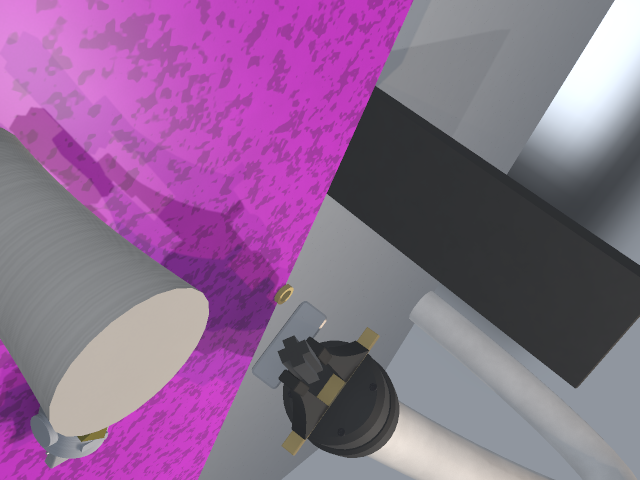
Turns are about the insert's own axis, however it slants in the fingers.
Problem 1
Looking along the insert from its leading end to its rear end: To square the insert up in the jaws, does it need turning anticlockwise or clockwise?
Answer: Anticlockwise
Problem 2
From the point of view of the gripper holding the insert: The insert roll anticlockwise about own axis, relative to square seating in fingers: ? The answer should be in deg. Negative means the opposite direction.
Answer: 31
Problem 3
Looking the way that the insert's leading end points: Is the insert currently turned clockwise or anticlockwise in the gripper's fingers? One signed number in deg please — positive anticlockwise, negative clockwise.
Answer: 31
